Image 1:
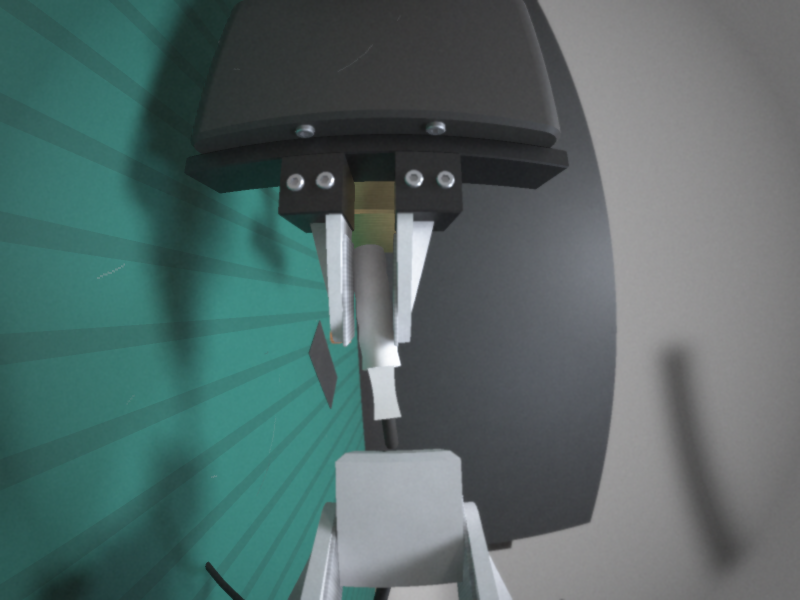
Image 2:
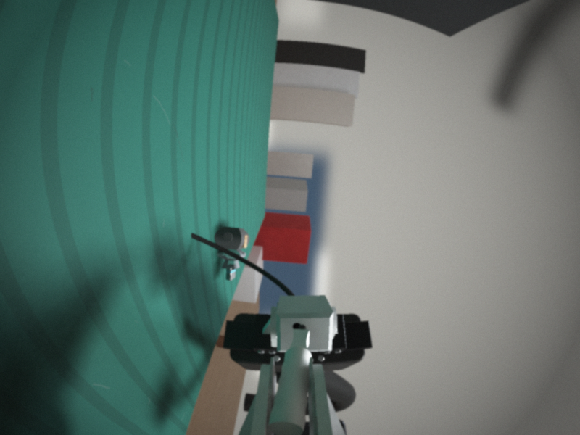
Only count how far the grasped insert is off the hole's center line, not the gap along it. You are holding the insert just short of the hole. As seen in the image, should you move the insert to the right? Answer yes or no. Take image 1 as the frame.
No

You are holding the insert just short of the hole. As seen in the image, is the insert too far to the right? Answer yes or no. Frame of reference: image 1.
Yes

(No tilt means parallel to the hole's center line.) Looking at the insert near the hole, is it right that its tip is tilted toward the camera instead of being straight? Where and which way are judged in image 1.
No

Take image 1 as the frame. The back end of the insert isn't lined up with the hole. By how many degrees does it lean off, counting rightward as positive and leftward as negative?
-7°

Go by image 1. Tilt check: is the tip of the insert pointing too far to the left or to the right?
right

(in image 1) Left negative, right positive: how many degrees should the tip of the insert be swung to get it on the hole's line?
-7°
